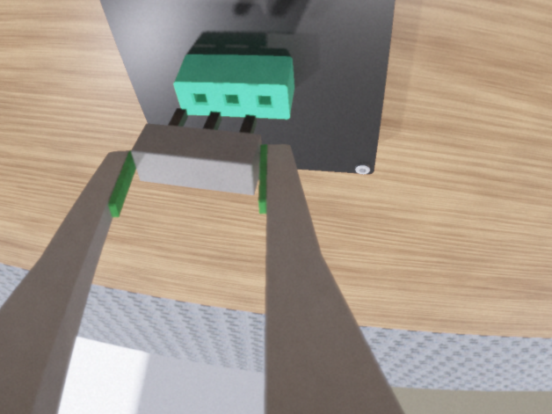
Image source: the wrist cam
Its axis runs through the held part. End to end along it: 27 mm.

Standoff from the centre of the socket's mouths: 13.4 mm
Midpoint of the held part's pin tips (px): (216, 115)
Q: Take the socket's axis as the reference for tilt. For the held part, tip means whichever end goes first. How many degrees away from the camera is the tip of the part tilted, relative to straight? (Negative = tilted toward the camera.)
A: 8°
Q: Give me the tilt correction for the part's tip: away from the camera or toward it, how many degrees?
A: Toward the camera, 8°
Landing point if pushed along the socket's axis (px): (224, 87)
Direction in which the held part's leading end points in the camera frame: [0.15, -0.72, 0.68]
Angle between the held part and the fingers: 14°
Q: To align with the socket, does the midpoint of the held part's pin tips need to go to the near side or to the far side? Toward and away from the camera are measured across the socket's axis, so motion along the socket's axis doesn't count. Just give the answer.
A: Far side
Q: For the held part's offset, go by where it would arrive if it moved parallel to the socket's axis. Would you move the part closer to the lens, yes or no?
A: No
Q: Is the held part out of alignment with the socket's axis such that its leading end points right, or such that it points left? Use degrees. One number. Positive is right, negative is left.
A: +4
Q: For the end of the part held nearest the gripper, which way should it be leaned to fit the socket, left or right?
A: right
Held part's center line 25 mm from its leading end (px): (194, 168)
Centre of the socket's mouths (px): (231, 100)
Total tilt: 9°
